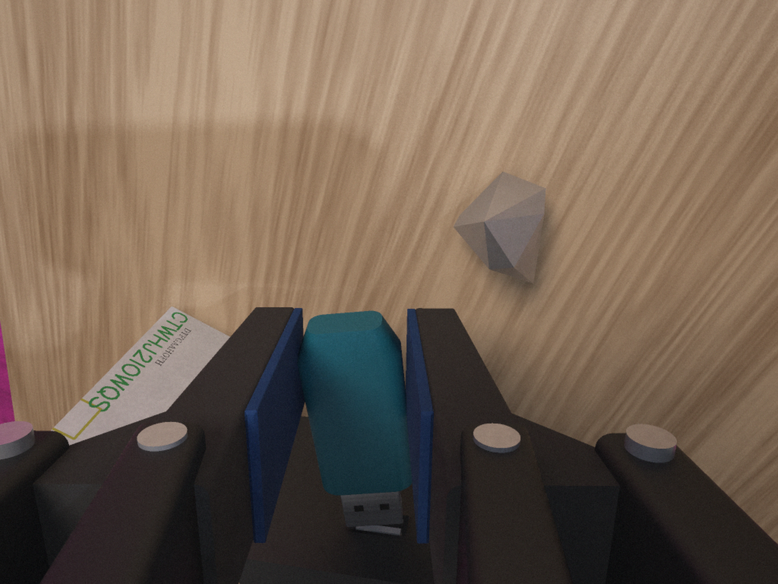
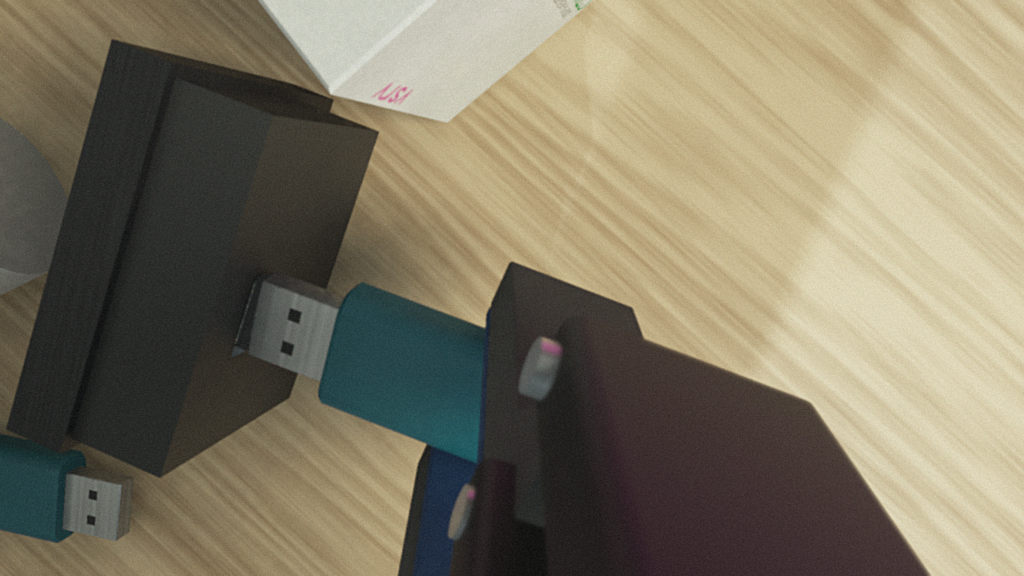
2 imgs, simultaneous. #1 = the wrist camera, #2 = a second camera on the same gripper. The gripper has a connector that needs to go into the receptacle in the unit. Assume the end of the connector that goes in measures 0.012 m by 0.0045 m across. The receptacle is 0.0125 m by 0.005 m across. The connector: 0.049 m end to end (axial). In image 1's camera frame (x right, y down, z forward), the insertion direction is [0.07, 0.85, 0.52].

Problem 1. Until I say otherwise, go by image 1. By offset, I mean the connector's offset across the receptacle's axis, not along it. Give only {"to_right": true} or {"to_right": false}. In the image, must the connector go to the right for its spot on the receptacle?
{"to_right": true}
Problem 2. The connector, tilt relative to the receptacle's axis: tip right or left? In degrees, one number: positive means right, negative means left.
1
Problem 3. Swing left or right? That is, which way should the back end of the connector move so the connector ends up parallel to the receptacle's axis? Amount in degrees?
Right, 1 degree
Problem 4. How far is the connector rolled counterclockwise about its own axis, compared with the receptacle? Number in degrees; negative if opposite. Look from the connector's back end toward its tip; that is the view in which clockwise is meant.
12
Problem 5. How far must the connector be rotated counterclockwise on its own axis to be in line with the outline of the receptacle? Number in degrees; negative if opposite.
-12
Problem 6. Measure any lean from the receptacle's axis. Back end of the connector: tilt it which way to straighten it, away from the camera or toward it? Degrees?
Toward the camera, 2°
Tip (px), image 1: [374, 517]
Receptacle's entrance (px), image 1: [378, 522]
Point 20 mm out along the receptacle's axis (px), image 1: [370, 456]
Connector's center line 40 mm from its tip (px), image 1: [351, 366]
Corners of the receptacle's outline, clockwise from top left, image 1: [353, 508], [409, 516], [405, 536], [347, 528]
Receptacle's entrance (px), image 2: [251, 314]
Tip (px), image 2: [261, 312]
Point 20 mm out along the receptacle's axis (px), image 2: [378, 368]
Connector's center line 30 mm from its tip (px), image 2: [457, 386]
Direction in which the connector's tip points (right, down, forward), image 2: [-0.94, -0.35, 0.08]
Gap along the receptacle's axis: 1 mm
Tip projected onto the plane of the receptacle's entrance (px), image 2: [253, 309]
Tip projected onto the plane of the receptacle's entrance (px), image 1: [375, 520]
